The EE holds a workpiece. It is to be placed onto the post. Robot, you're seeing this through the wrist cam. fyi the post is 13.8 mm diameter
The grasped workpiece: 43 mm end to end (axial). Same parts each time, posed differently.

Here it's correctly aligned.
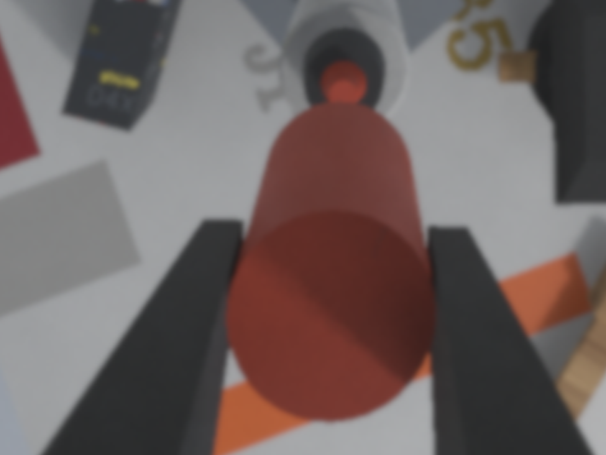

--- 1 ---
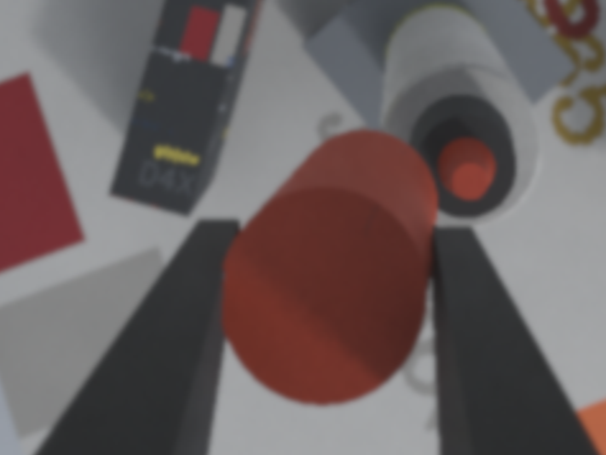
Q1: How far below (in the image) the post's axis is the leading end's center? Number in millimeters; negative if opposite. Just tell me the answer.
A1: 1.8

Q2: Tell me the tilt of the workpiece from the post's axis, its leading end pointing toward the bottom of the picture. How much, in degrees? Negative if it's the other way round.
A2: 4

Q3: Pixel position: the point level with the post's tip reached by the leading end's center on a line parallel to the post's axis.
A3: (364, 197)

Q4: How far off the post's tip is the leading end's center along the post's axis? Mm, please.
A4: Unclear from nearly end-on: about 0 to 7 mm. A look from the side would settle it.

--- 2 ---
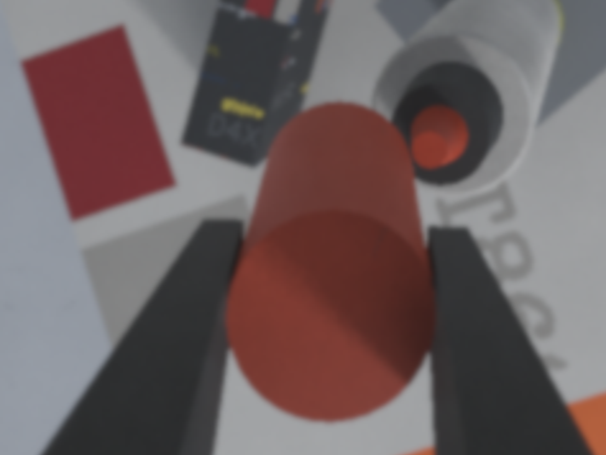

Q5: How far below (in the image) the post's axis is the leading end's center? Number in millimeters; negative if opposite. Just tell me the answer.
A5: 2.1

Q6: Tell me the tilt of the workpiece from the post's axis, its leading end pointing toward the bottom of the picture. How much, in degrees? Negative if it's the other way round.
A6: -1

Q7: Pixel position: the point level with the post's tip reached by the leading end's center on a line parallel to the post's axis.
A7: (347, 165)

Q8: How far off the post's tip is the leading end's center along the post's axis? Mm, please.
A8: Unclear from nearly end-on: about 0 to 8 mm. A look from the side would settle it.

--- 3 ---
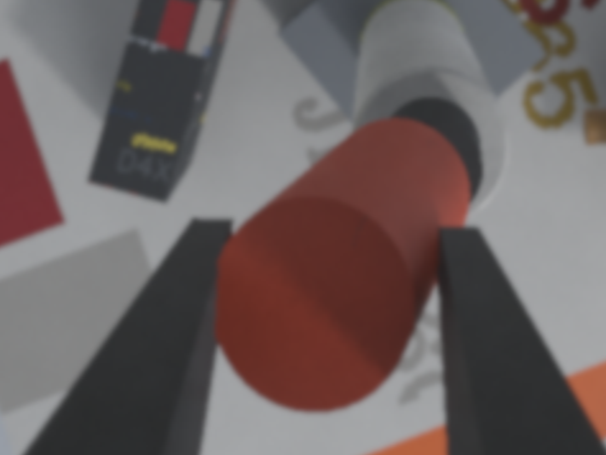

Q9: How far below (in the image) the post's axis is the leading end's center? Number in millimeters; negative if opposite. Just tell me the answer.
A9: -1.5

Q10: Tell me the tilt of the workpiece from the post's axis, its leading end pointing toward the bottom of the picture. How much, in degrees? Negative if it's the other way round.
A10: 3

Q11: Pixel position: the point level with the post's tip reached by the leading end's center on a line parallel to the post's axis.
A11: (395, 174)

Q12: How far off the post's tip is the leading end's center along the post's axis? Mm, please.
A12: Unclear from nearly end-on: about 0 to 12 mm. A look from the side would settle it.

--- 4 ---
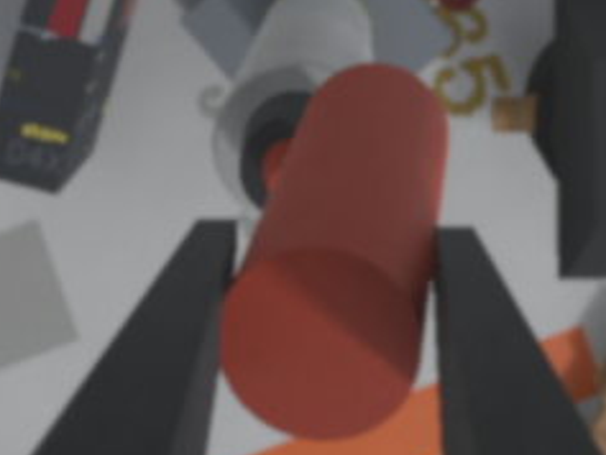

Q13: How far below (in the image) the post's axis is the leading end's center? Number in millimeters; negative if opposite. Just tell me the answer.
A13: -6.8

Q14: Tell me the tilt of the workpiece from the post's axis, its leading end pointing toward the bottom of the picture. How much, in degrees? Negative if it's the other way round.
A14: -10

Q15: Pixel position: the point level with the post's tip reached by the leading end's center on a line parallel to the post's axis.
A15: (375, 125)

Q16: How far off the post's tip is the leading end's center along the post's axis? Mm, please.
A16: 3.4 mm
